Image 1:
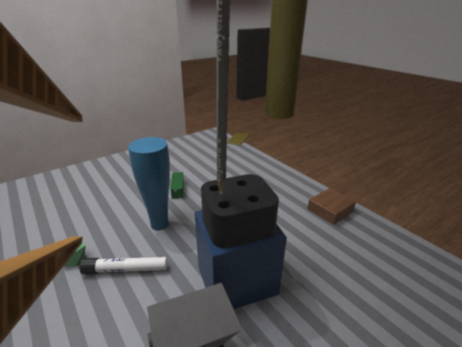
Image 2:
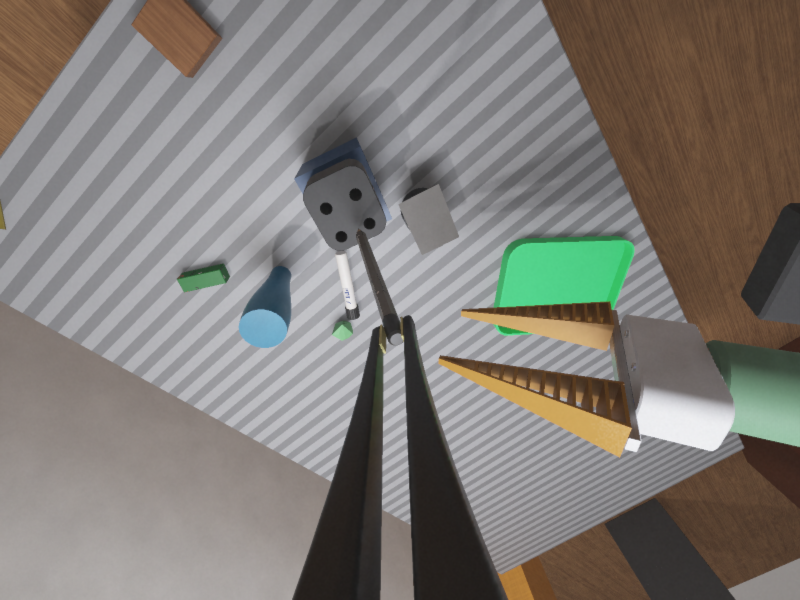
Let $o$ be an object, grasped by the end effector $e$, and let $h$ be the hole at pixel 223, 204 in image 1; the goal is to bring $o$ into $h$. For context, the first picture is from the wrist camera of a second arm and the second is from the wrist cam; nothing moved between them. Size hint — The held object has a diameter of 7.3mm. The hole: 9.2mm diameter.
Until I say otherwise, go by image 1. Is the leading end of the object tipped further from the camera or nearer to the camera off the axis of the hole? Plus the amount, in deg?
4° further
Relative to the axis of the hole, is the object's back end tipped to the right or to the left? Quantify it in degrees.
1° right
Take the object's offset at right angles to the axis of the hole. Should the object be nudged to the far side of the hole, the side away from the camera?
No
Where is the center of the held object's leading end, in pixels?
(221, 194)
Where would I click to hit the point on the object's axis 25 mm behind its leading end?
(221, 167)
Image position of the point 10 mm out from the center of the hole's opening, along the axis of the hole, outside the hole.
(223, 193)
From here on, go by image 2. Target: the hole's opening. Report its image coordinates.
(369, 223)
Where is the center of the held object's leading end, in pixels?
(358, 229)
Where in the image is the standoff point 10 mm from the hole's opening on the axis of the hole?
(370, 227)
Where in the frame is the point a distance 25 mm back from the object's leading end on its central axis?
(362, 239)
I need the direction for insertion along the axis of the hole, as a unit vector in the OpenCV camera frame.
[-0.13, -0.49, 0.86]
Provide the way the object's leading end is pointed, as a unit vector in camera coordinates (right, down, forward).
[-0.19, -0.47, 0.86]
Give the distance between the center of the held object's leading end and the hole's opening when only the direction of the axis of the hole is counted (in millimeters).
3
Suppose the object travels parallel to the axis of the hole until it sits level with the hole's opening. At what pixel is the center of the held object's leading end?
(358, 227)
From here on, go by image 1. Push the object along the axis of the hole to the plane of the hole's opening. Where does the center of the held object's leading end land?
(221, 197)
